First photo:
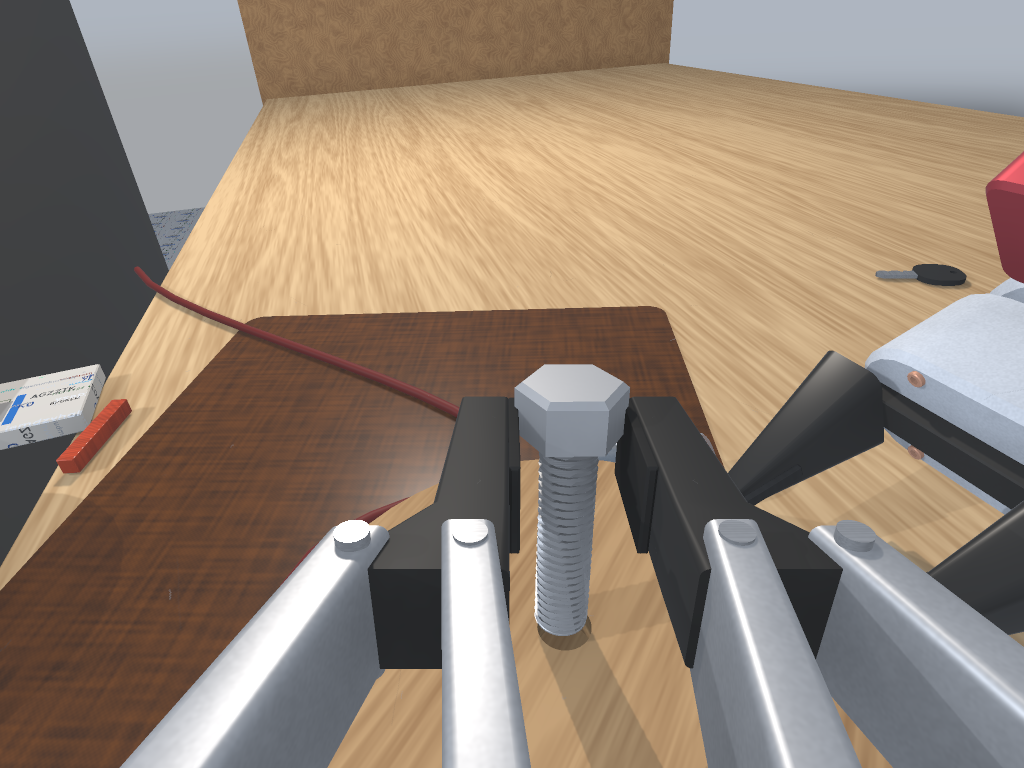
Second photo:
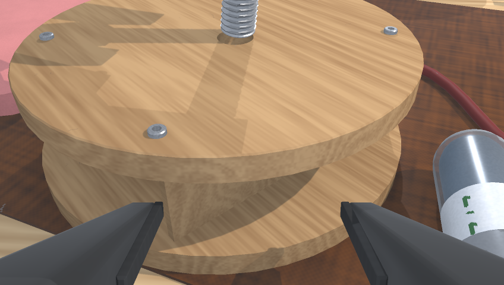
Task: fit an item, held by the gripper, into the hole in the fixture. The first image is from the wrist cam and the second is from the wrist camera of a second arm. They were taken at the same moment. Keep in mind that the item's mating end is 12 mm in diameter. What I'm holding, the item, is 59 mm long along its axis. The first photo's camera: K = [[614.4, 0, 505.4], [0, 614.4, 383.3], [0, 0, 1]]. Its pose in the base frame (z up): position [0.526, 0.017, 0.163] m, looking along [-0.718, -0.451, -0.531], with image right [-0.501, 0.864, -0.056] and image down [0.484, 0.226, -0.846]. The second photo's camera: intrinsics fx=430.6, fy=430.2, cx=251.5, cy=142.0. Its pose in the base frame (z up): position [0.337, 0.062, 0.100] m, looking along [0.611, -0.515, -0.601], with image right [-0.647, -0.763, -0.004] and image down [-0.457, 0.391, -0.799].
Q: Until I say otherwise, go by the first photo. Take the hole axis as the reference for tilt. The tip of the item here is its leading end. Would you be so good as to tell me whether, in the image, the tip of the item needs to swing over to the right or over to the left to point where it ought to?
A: It needs to swing 3° over to the right.
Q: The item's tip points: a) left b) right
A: a
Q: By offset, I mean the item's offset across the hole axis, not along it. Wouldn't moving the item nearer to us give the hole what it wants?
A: Yes
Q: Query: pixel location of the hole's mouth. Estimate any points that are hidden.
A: [564, 626]
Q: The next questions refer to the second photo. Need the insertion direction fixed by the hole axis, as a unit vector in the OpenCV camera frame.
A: [0.00, 0.80, 0.60]
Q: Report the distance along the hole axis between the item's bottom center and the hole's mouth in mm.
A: 2.4 mm
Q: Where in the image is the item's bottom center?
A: [237, 29]
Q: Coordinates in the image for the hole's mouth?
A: [235, 37]
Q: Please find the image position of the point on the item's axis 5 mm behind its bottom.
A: [239, 15]
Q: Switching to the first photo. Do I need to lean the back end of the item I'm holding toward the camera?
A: Yes.
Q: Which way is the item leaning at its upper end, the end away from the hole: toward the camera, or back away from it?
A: Back away from it
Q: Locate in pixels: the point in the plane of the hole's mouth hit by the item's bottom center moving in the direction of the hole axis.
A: [560, 623]
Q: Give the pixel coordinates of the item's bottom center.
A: [560, 616]
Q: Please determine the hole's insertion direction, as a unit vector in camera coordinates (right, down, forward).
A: [0.06, 0.85, 0.53]
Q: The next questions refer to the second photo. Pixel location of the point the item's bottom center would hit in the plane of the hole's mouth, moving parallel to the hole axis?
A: [238, 36]
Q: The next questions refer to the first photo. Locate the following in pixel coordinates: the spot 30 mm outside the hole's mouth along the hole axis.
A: [563, 531]
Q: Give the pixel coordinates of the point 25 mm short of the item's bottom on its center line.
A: [565, 528]
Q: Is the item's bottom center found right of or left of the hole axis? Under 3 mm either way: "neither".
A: neither
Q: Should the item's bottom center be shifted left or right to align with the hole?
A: Right
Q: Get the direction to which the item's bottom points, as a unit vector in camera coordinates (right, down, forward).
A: [0.00, 0.90, 0.43]
